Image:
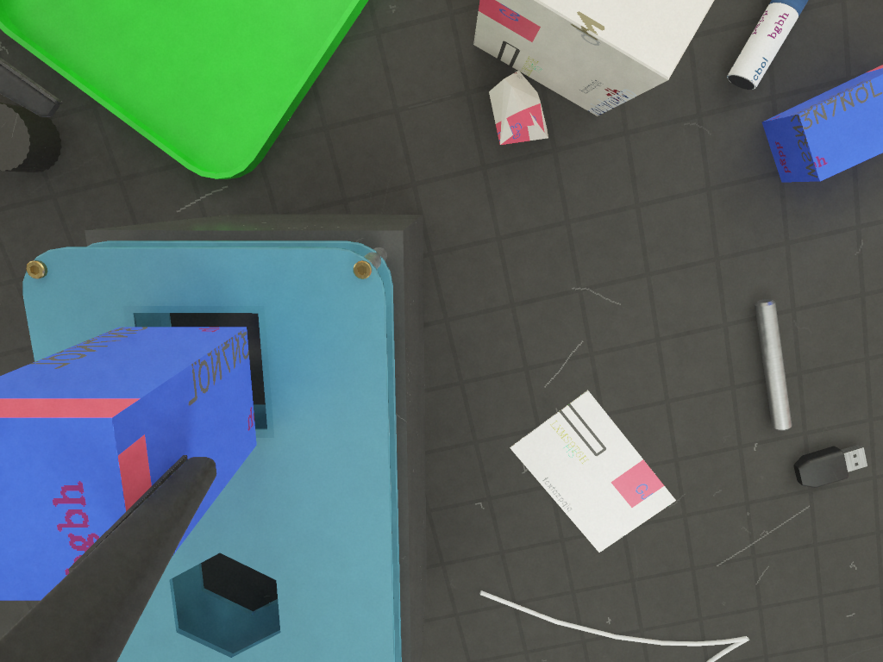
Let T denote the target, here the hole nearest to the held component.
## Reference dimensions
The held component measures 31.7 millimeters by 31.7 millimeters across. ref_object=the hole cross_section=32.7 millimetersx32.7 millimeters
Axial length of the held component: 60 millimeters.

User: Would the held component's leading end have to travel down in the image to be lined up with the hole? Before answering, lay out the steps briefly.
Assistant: Leading end at (189, 387), hole at (200, 373)
Gap along the axis ≈ 7.2 mm
Pushed straight in, it lands at (201, 378)
Its miss has a component of 5.0 px down in the image
Scale that way ≈ 3.6 px/mm
Offset = 5.0 / 3.6 = 1.4 mm
=> No
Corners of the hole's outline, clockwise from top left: (131, 313), (257, 313), (266, 431), (147, 430)
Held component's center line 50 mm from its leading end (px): (65, 481)
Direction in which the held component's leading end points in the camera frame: [0.00, -0.24, 0.97]
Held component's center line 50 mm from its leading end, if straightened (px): (63, 482)
